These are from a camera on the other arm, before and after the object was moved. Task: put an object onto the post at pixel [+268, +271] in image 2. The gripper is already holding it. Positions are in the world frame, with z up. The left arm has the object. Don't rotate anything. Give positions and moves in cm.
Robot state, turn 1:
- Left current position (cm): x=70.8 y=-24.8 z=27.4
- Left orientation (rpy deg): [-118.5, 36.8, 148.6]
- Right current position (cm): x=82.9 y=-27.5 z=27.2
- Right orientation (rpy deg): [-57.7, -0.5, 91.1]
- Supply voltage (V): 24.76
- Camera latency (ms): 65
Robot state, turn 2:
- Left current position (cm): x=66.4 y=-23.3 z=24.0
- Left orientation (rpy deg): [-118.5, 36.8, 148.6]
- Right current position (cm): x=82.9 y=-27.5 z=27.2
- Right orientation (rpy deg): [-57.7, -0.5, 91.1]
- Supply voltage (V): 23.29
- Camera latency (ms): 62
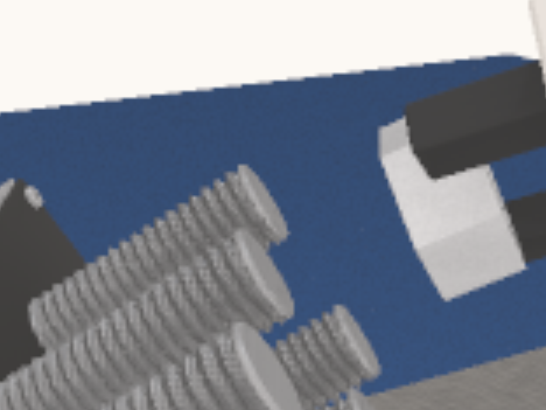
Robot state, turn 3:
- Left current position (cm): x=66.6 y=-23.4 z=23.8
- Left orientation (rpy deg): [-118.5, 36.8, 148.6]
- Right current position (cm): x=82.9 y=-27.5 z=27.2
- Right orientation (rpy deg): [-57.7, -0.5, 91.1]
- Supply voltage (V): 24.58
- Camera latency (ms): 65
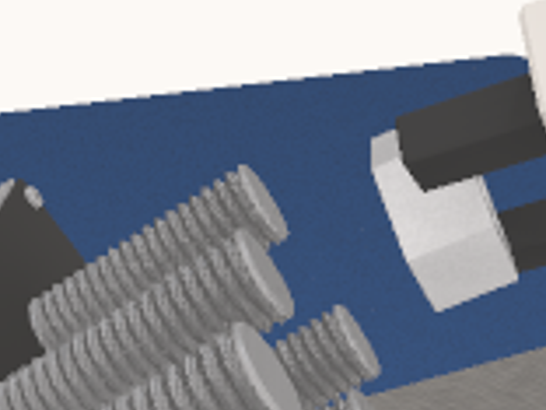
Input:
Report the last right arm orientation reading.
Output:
[-57.7, -0.5, 91.1]
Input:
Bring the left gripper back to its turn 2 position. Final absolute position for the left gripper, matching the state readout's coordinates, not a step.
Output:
x=66.4 y=-23.3 z=24.0
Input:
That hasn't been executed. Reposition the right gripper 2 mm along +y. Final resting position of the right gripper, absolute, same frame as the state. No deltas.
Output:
x=82.9 y=-27.3 z=27.2
